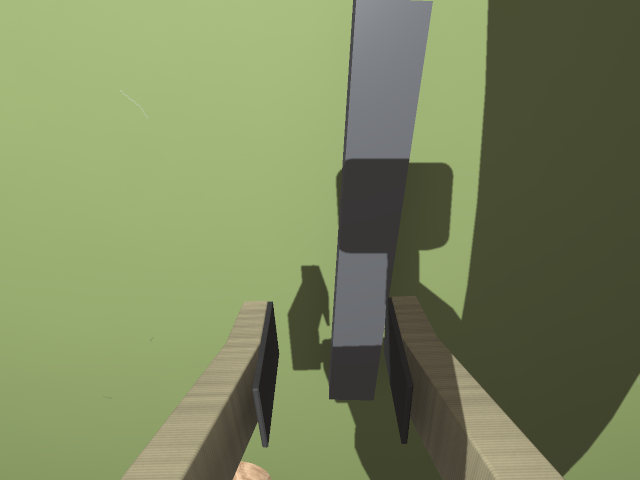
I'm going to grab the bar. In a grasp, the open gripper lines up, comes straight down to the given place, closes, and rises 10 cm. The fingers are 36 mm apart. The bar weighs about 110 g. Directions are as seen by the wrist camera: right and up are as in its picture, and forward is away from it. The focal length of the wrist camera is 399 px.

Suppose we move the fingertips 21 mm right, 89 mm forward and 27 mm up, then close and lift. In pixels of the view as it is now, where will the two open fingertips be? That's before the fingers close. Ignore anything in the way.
[331, 243] and [396, 241]

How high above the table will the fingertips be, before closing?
4 mm

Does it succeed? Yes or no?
Yes
